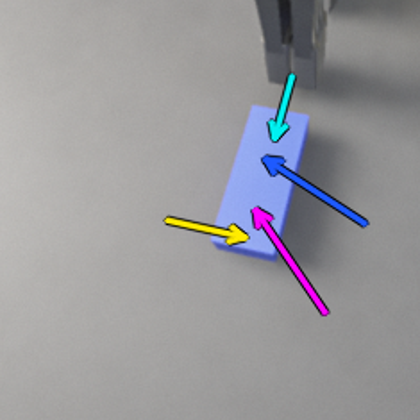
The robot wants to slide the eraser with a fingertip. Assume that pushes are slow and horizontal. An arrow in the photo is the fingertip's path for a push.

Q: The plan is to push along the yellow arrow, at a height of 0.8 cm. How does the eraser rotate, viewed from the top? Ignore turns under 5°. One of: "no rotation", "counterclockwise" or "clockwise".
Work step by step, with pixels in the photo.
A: The push goes from (167, 220) to (244, 237).
In the photo, it goes mostly right.
The center of mass is at (264, 181).
The push's line passes below the center of mass.
Pushing right, below the center of mass, turns it counterclockwise.
Answer: counterclockwise
